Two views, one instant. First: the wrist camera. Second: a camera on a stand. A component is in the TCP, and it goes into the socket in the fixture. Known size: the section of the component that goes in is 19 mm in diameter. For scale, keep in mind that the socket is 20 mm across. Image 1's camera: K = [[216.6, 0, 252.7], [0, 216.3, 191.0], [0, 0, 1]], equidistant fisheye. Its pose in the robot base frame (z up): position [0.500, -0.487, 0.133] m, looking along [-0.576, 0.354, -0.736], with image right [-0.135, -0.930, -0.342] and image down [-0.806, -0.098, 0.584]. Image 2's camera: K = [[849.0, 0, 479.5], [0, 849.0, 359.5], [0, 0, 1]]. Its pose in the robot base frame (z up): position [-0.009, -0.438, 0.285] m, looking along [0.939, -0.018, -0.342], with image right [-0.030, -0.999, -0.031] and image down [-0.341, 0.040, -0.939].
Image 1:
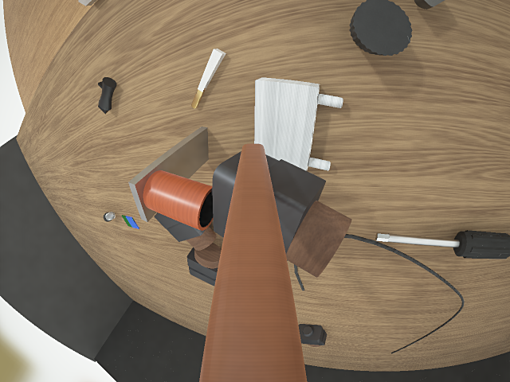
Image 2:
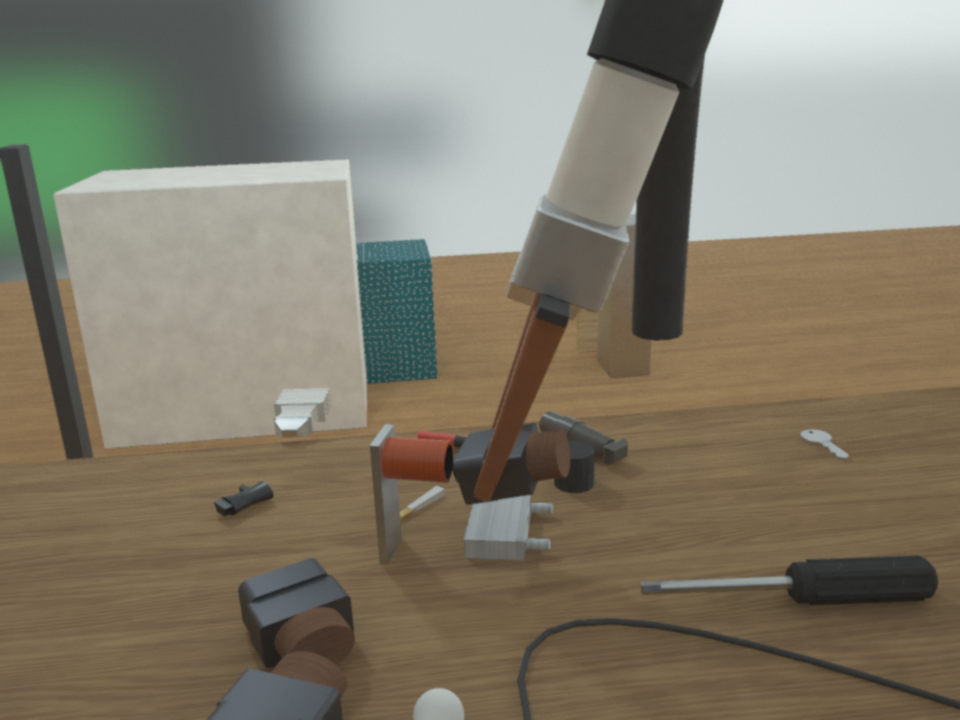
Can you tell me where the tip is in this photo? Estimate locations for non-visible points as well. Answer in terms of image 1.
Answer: [221, 185]

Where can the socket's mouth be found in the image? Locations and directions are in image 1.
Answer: [209, 209]

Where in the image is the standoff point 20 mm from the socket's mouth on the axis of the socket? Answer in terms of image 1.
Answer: [244, 221]

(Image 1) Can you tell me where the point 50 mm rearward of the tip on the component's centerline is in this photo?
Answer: [305, 234]

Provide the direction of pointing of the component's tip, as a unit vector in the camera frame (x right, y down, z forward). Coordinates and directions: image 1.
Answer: [-0.81, -0.45, 0.37]

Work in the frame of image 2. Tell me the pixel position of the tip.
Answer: [457, 470]

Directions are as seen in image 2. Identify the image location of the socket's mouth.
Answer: [448, 461]

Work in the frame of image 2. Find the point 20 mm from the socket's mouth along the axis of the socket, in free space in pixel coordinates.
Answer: [482, 464]

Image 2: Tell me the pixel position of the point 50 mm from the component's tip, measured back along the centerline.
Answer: [538, 456]

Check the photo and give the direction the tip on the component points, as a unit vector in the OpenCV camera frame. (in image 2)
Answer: [-0.93, 0.19, 0.31]

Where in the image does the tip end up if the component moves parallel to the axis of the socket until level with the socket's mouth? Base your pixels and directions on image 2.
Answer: [453, 469]

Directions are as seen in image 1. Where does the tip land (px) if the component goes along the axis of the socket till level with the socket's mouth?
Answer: [217, 184]

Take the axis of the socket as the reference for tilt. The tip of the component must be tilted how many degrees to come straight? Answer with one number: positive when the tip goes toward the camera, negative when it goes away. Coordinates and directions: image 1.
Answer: +9°

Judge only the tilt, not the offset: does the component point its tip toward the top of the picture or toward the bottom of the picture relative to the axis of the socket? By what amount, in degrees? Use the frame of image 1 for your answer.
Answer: Up, 12°

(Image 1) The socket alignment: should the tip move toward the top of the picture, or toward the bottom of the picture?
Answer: Down

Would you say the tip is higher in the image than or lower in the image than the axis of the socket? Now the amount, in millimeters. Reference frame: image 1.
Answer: Higher, 13.8 mm

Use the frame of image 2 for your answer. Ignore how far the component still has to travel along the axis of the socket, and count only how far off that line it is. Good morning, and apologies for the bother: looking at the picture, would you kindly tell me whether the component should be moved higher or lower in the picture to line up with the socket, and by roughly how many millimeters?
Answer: Higher, by 4.5 mm

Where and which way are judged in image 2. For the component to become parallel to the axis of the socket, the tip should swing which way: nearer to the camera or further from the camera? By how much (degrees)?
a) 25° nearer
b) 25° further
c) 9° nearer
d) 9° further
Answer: c

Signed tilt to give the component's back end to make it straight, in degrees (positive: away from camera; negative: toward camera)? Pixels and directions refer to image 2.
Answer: +9°
